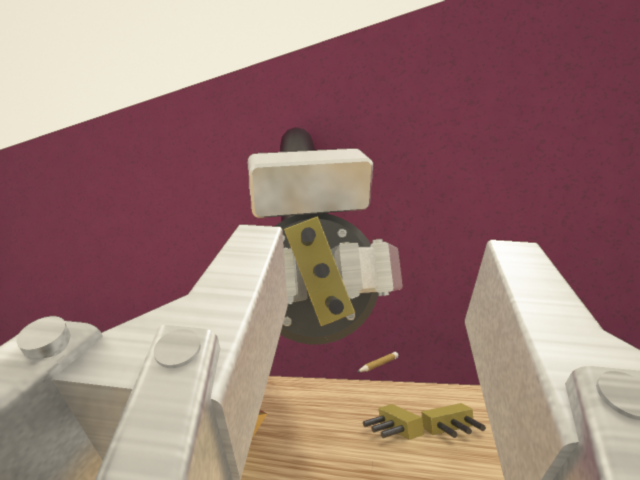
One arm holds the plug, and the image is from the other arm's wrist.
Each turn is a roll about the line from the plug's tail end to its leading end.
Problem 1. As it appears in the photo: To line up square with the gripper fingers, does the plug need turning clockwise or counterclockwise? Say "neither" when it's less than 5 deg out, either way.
clockwise
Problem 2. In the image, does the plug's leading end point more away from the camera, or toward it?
toward
